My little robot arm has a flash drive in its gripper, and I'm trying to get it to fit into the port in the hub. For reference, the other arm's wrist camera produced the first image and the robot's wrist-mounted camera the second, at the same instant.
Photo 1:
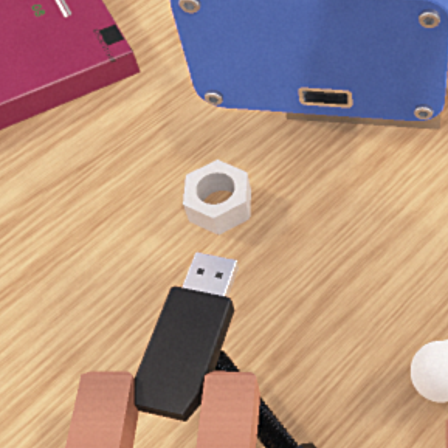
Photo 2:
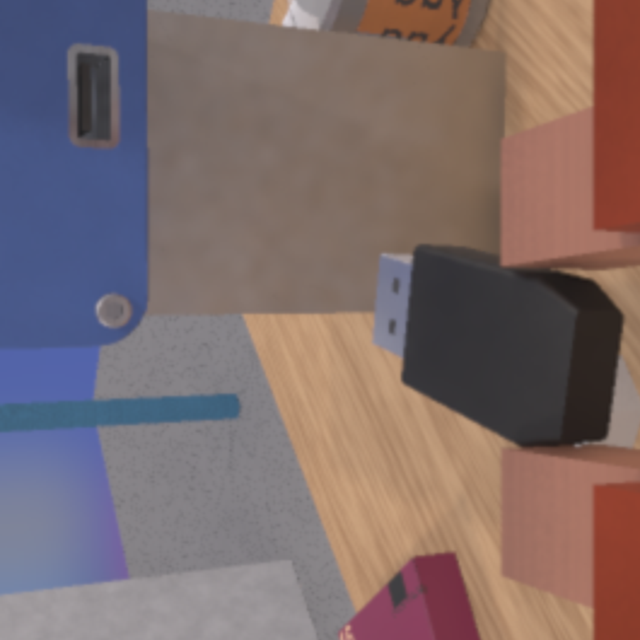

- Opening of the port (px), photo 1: (325, 97)
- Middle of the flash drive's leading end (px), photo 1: (217, 259)
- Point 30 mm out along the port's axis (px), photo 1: (310, 188)
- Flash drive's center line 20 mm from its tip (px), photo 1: (193, 323)
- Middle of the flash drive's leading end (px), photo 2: (390, 299)
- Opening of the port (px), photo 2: (93, 96)
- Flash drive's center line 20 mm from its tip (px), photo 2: (465, 327)
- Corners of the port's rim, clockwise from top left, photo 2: (76, 51), (110, 55), (111, 141), (77, 138)
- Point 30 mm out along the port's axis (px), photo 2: (138, 66)
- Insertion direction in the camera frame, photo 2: [-0.45, -0.10, 0.89]
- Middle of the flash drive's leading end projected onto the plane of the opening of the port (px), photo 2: (298, 289)
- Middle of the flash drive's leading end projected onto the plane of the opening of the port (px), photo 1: (240, 159)

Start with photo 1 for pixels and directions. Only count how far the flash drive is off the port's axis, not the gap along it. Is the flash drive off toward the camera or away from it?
away

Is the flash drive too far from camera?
Yes

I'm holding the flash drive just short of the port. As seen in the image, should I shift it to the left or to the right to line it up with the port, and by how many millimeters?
To the right, 20.1 mm

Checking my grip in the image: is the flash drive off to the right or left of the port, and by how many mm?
Left, 20.1 mm

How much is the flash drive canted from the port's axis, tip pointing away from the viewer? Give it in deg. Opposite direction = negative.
-2.0

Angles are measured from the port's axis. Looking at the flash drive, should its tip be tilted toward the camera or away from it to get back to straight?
away

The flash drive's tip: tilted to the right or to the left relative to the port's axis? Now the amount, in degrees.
Right, 6.5 degrees
